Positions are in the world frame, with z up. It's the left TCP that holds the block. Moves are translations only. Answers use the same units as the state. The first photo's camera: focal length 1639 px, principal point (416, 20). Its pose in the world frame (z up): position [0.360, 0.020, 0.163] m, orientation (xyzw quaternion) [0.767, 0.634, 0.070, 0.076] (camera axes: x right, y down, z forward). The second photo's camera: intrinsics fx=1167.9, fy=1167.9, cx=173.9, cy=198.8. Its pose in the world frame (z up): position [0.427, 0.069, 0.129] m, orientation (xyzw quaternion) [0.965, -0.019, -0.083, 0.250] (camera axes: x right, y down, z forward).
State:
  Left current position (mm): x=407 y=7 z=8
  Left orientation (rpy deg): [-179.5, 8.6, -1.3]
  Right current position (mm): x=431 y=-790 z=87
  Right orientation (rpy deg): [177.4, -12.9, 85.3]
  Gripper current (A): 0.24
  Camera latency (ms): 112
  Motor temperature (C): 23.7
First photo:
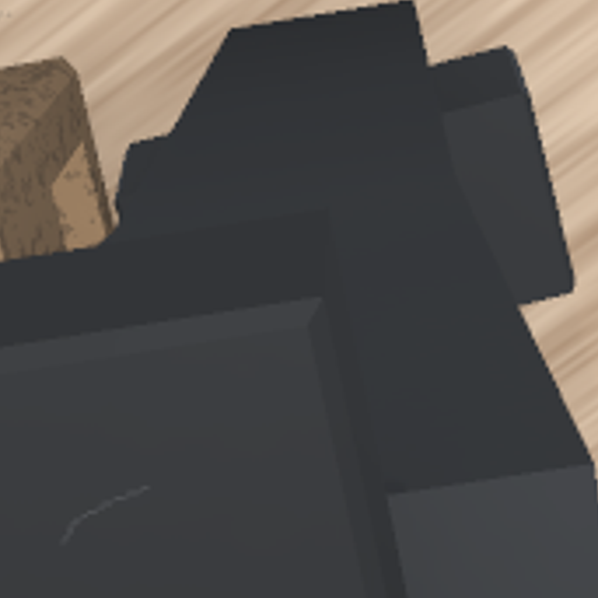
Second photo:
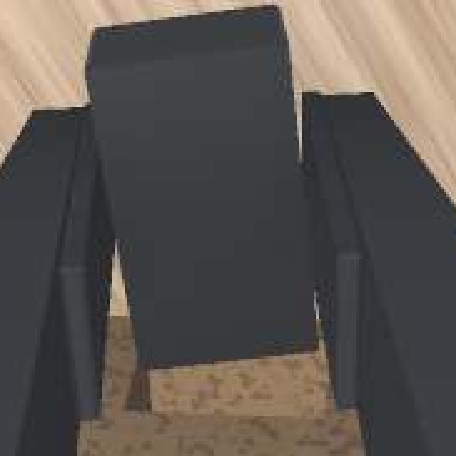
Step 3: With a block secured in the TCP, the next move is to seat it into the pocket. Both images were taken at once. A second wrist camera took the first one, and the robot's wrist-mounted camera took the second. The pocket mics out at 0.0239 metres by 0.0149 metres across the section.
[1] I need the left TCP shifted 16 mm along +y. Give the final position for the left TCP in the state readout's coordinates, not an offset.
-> x=407 y=23 z=8
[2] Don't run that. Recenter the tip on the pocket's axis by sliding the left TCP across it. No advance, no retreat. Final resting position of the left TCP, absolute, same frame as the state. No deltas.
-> x=407 y=7 z=9
